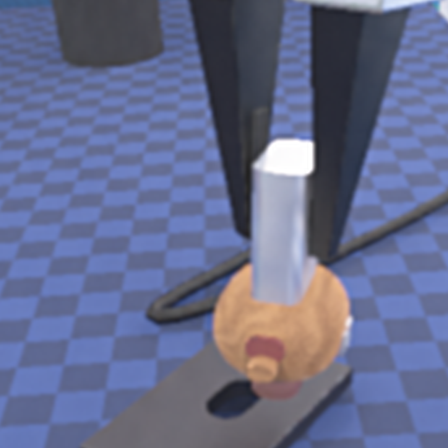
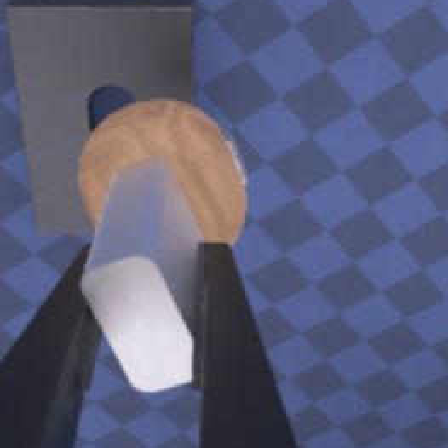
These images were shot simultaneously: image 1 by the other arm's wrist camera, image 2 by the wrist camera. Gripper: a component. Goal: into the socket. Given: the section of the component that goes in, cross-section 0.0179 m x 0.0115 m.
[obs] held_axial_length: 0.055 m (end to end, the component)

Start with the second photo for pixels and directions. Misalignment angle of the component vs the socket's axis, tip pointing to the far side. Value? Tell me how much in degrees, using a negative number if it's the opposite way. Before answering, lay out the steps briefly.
Tip at (170, 146)
50 mm back along its center line: (147, 302)
If it were straight, that would be at (145, 333)
The difference has a component of 28.6 px to the near side
At about 4.84 px/mm, that's 28.6 / 4.84 = 5.9 mm
Its back end leans asin(5.9 / 50) = 7° that way, so its tip points to the far side
Final answer: 7
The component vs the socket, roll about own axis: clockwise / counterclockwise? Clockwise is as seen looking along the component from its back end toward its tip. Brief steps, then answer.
Across its tip, its midline runs from (147, 154) to (193, 138)
Matched to the socket, that would run from (145, 146) to (194, 146)
So it's rolled about 21° counterclockwise
Final answer: Counterclockwise
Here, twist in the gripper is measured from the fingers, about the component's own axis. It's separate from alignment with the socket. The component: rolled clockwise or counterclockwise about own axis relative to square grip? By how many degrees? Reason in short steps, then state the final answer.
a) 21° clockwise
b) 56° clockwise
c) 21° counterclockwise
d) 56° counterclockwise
Across its tip, its midline runs from (147, 154) to (193, 138)
Square in the fingers, that would run from (145, 146) to (194, 146)
So it's rolled about 21° counterclockwise
Final answer: c
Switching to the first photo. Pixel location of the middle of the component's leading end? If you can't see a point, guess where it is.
(279, 382)
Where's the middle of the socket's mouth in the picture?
(235, 398)
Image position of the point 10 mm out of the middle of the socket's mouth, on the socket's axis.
(232, 367)
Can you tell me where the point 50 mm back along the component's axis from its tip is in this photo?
(289, 180)
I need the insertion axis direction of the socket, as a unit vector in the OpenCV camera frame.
[0.04, 0.77, 0.63]
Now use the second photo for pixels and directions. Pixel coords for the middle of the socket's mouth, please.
(113, 118)
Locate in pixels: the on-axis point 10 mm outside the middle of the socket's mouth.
(106, 142)
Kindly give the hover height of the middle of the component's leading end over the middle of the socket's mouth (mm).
11.0 mm
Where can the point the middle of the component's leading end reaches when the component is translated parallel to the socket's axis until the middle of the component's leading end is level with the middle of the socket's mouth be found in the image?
(173, 119)
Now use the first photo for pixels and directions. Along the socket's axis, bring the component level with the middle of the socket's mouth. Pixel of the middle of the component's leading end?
(280, 416)
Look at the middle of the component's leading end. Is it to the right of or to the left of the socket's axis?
Right
